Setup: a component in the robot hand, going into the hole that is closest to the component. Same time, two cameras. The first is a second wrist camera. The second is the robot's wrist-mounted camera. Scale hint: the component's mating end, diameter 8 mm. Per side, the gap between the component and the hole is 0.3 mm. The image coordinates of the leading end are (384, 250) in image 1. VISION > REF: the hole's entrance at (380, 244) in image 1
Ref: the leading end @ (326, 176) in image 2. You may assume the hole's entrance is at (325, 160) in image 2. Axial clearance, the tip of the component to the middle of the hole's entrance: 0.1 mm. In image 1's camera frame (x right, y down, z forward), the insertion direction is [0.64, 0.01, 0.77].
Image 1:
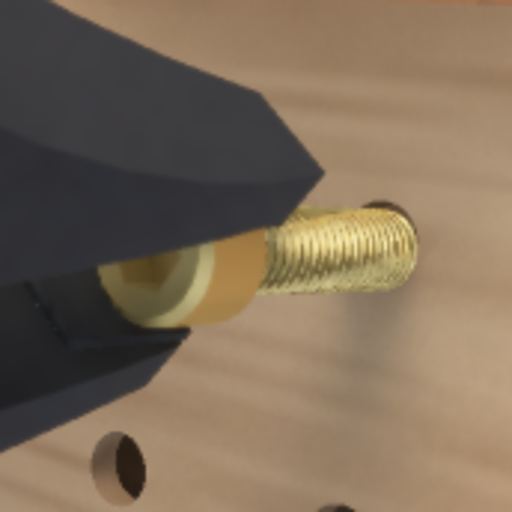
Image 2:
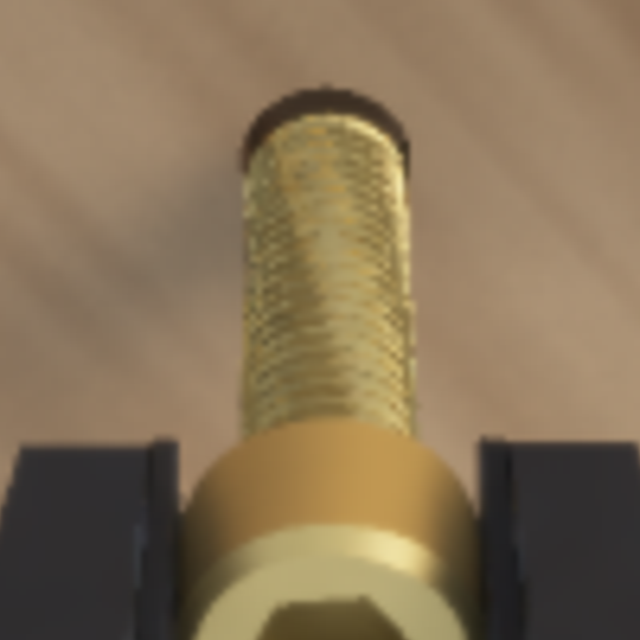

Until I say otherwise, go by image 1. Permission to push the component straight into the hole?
Not yet. Move the component 1 mm toward the top of the picture and 1 mm away from the viewer. Then guide it straight in.
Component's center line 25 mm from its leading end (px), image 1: (225, 249)
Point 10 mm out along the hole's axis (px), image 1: (322, 243)
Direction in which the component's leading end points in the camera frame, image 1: [0.64, 0.01, 0.77]
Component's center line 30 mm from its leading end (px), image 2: (329, 578)
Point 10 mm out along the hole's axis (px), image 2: (326, 276)
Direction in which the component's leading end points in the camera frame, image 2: [-0.01, -0.47, 0.88]
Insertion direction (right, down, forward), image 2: [-0.01, -0.47, 0.88]
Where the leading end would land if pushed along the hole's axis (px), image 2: (326, 174)
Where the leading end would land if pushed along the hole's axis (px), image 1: (385, 250)
